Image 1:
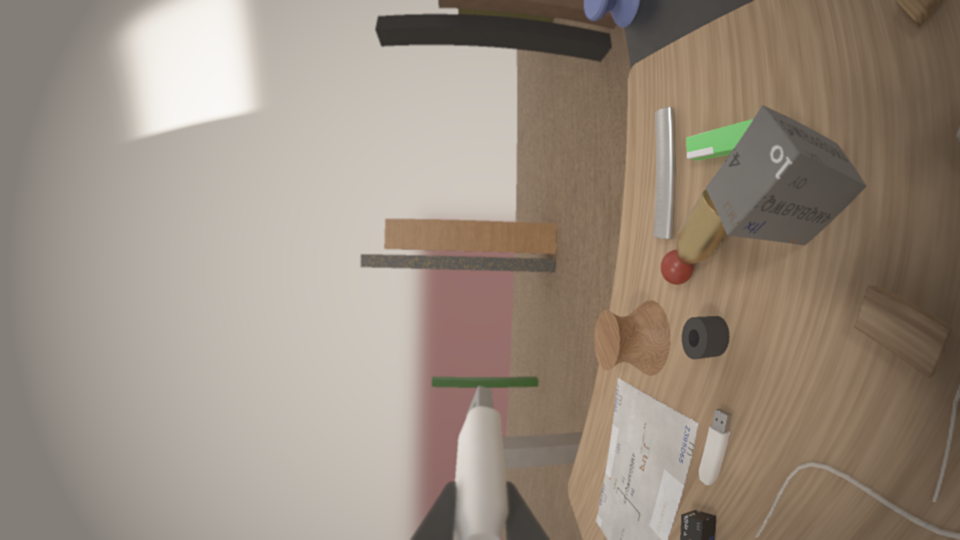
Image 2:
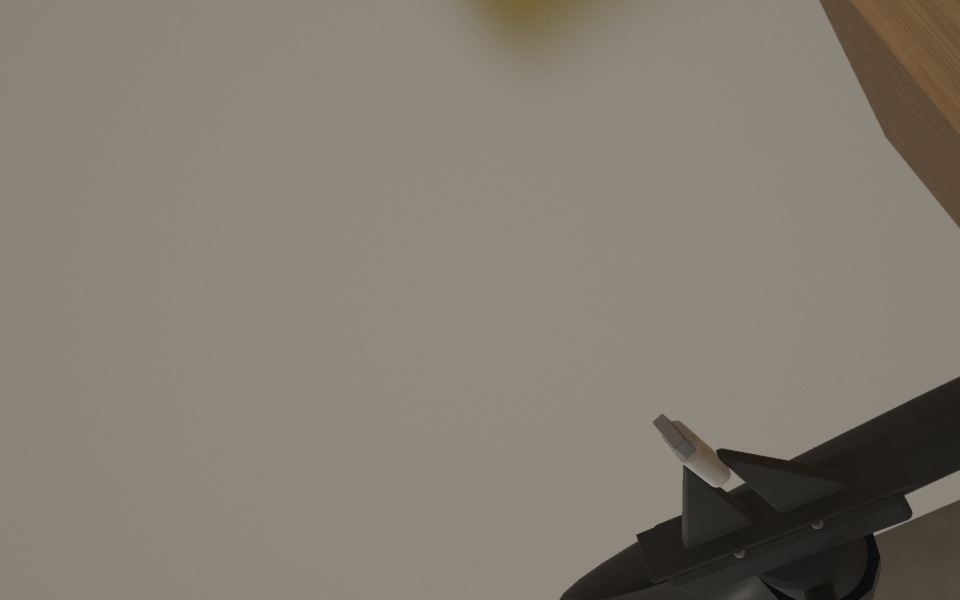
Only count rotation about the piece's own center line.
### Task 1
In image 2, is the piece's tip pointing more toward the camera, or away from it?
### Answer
Toward
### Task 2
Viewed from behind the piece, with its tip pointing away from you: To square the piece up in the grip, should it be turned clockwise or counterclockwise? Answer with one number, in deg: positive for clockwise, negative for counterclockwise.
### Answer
-18
